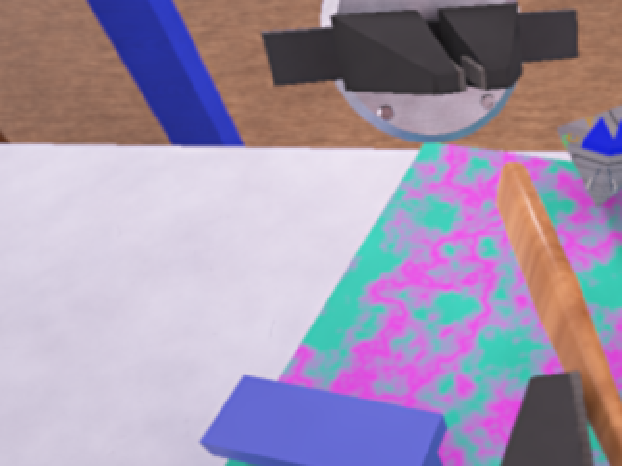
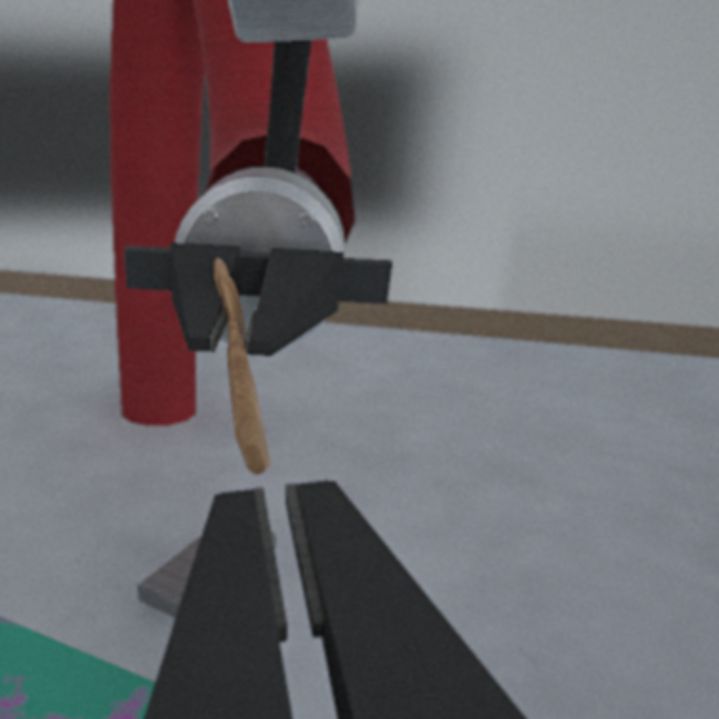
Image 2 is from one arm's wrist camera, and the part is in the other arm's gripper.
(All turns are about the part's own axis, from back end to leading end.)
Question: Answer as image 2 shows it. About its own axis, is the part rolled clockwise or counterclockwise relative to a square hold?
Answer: counterclockwise
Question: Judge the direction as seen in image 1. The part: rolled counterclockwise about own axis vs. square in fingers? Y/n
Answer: no
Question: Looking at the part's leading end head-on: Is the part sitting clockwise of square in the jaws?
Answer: no
